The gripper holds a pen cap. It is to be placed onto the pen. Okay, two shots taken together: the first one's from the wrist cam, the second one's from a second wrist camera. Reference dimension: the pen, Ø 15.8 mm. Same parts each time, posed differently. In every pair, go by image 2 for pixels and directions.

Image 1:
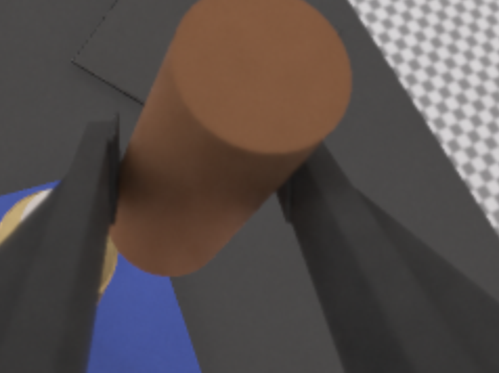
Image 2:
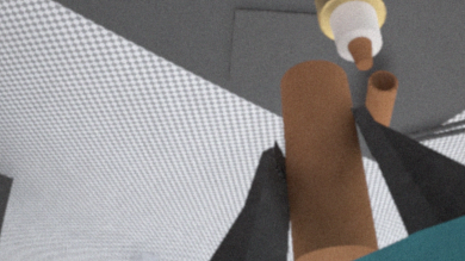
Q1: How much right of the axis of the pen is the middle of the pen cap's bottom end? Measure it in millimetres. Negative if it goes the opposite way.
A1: -16
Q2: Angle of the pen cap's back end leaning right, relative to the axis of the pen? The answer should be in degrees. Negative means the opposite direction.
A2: -1
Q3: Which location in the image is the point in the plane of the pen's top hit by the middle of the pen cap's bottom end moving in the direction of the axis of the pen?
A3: (313, 82)
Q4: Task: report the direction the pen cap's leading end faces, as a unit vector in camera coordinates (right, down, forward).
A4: [-0.09, -0.73, 0.68]
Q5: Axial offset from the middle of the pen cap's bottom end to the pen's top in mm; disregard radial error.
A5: 0 mm

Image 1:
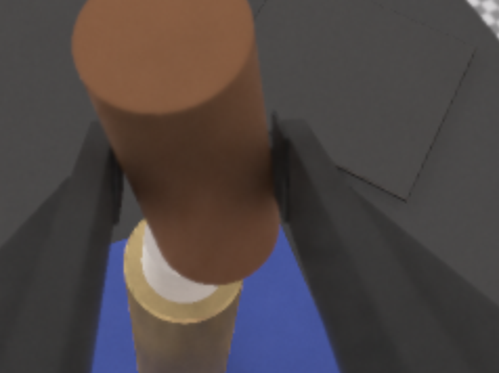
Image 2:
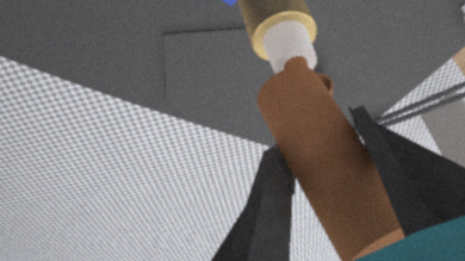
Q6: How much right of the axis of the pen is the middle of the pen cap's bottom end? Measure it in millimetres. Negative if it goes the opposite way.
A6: -5
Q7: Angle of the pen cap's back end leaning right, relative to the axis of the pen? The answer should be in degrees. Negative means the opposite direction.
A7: 8
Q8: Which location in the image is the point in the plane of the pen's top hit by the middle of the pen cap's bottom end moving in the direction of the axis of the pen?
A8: (286, 87)
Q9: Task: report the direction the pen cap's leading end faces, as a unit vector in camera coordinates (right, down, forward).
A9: [-0.43, -0.65, 0.63]
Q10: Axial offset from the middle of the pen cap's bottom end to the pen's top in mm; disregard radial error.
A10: 2 mm

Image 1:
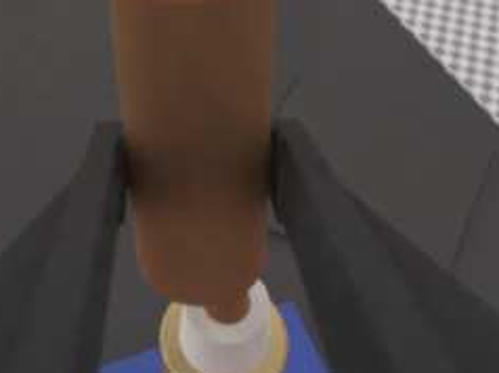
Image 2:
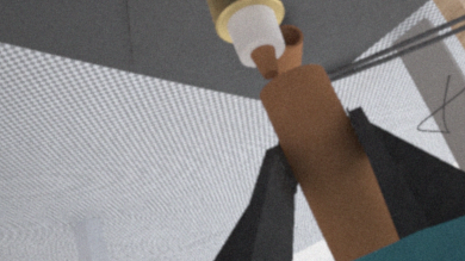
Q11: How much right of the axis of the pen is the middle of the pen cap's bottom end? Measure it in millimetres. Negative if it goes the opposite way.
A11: 5
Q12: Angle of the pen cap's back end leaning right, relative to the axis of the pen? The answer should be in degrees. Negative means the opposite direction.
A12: 3
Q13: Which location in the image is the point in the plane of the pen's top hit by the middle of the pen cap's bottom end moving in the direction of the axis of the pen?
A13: (286, 71)
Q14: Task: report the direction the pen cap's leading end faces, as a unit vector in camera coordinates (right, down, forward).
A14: [-0.41, -0.83, 0.37]
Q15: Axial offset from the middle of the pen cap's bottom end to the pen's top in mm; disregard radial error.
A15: 4 mm

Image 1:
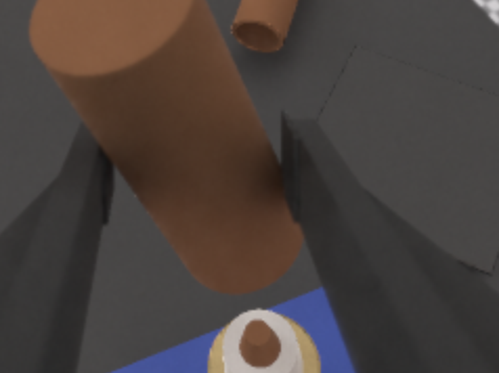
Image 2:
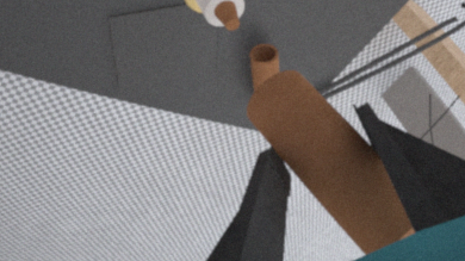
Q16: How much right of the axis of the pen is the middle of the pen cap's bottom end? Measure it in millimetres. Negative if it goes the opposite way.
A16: 1
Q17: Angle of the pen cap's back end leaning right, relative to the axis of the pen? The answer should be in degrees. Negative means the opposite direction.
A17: 11
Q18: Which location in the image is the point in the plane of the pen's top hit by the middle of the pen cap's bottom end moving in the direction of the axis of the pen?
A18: (241, 35)
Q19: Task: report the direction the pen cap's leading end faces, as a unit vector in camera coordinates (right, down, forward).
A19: [-0.61, -0.61, 0.51]
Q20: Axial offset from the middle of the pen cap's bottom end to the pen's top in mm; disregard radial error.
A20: 29 mm
